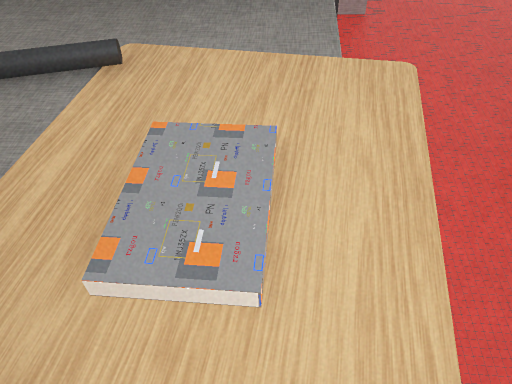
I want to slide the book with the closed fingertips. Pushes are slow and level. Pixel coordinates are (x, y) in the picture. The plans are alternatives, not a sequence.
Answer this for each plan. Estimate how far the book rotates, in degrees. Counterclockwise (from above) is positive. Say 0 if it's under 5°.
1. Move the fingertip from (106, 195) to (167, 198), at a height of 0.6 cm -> 0
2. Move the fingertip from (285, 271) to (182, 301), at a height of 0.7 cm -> -27
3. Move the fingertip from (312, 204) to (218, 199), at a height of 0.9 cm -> 0
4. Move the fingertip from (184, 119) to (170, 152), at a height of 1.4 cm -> 9
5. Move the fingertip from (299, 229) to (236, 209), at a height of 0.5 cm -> 0
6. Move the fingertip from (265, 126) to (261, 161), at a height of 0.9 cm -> -13
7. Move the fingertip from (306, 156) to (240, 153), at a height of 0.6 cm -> 16
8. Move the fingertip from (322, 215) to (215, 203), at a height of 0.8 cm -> 0
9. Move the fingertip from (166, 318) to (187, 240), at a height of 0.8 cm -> 0
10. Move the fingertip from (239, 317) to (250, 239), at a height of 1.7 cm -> 13
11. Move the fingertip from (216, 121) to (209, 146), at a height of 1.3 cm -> 0
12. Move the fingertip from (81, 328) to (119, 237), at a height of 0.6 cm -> -17
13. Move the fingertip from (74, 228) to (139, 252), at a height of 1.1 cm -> 16
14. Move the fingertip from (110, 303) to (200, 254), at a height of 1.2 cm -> 17
